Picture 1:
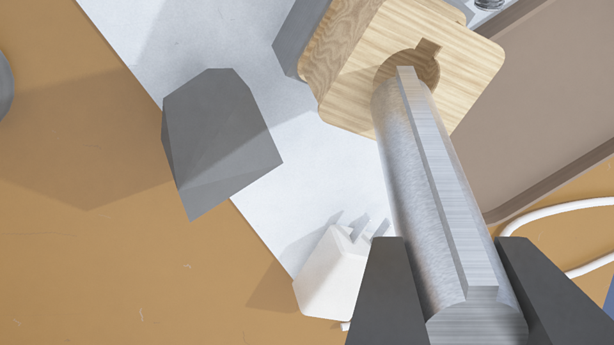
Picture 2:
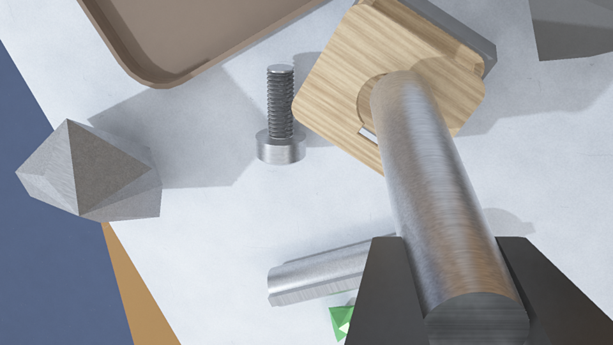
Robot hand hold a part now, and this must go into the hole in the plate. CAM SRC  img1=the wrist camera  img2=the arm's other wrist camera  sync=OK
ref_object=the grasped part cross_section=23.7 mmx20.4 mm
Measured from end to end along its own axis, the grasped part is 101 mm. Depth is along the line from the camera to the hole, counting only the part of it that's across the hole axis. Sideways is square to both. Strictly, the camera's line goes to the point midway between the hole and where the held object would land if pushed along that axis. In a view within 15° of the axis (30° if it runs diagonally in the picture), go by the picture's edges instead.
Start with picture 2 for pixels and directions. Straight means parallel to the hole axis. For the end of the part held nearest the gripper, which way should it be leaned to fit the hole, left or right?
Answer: left
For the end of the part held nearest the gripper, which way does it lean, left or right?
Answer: right
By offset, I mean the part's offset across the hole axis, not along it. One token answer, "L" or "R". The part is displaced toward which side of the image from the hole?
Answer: R
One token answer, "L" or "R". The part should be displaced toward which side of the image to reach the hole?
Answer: L
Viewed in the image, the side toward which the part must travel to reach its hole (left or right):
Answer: Left
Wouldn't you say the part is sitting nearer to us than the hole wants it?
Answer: Yes
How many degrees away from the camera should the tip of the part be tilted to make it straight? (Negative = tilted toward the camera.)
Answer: 2°
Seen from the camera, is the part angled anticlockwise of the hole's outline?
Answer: Yes
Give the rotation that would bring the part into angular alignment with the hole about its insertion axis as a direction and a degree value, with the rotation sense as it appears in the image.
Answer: clockwise 29 deg
